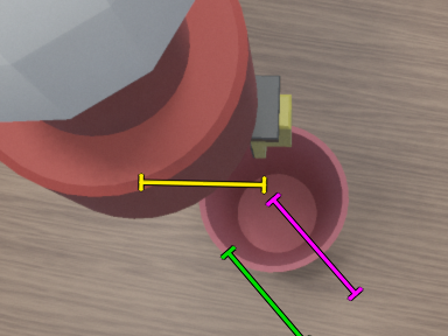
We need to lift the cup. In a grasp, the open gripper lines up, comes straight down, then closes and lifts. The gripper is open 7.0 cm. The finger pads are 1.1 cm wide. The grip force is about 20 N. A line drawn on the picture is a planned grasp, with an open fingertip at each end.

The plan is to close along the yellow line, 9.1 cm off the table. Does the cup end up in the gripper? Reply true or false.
false
